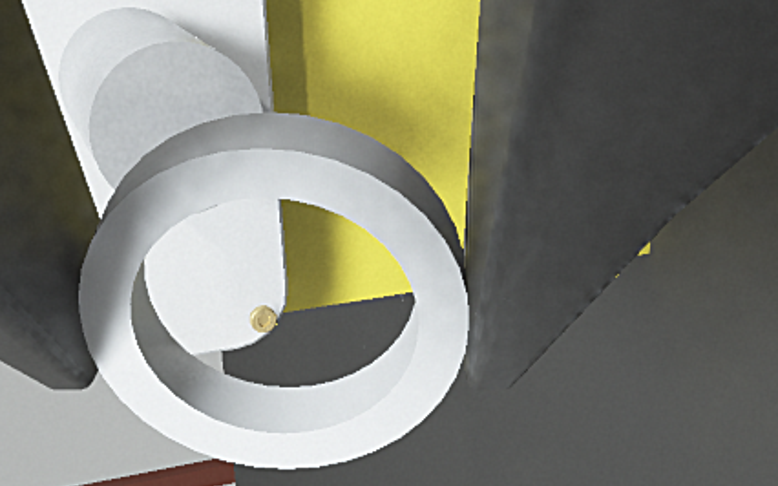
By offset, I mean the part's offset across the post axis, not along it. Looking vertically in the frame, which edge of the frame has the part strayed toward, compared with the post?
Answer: The bottom edge
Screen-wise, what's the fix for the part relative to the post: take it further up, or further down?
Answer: Take it further up on the screen.
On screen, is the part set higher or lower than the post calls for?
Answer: lower
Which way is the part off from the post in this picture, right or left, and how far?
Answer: Left, 1.9 mm
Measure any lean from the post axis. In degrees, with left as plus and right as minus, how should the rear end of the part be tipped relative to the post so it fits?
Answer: -20°
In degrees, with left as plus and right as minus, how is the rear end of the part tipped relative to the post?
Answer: +20°
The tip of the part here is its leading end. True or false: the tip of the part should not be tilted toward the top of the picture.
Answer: True
